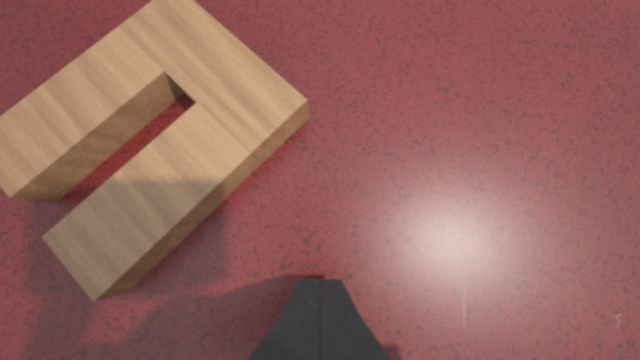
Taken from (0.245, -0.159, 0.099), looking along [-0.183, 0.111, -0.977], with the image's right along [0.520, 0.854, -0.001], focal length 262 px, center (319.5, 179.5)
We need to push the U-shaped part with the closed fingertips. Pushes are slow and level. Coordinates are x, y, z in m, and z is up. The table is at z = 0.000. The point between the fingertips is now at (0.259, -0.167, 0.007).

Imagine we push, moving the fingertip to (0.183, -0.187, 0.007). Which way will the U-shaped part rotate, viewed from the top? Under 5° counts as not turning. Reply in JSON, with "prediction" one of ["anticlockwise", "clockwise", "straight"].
{"prediction": "straight"}
